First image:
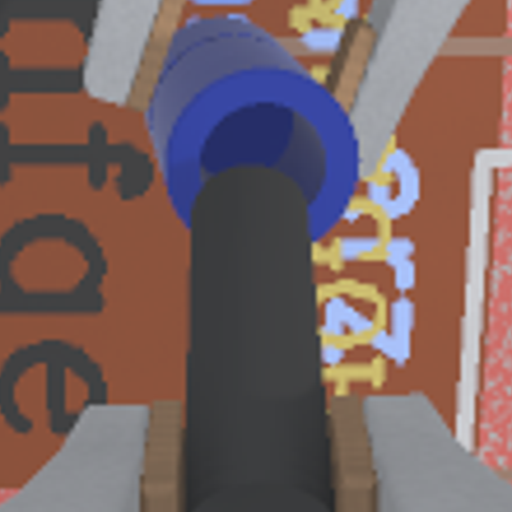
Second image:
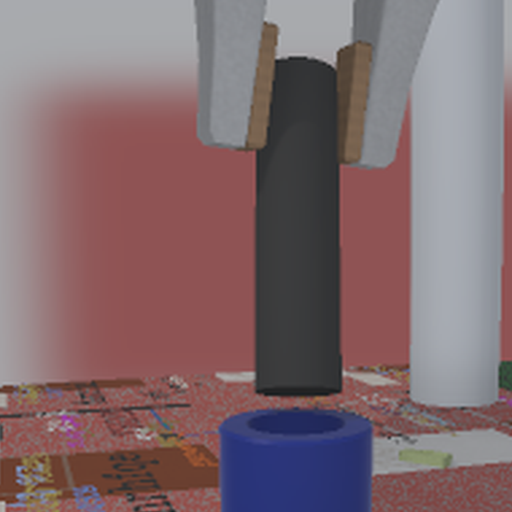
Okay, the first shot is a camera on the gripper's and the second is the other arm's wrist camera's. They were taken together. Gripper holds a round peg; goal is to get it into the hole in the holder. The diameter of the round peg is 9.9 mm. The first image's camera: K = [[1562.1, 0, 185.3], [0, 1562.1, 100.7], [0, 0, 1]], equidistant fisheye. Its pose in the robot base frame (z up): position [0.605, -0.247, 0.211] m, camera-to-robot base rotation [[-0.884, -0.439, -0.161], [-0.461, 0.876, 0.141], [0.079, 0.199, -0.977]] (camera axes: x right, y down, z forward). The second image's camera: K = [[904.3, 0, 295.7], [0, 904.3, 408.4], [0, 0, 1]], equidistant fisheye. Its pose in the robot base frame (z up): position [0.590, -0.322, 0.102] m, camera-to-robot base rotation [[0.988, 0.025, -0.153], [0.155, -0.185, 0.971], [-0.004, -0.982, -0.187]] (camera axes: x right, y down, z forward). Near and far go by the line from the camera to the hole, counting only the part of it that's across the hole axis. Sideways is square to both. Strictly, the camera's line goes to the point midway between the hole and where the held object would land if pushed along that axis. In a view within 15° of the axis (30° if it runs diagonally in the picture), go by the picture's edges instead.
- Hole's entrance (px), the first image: [263, 166]
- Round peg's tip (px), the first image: [249, 215]
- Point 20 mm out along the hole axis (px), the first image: [299, 224]
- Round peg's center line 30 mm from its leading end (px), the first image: [257, 444]
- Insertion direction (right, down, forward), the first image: [-0.08, -0.18, 0.98]
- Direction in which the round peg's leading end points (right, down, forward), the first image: [0.02, -0.46, 0.89]
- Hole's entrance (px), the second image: [296, 422]
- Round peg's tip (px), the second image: [298, 392]
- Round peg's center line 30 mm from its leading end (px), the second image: [297, 144]
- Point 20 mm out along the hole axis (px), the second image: [296, 239]
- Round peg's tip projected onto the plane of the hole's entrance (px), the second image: [298, 415]
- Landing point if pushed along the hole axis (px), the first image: [246, 207]
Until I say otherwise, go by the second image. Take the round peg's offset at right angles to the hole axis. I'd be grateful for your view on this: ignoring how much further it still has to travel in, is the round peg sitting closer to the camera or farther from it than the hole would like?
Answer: farther
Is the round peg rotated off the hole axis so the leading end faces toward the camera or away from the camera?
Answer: Toward
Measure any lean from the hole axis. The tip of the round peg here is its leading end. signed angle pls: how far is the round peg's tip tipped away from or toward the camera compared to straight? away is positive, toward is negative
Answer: -18°
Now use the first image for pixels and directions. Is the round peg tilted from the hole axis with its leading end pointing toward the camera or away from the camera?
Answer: Toward
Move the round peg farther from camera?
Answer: No
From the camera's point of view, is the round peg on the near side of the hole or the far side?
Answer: The far side.
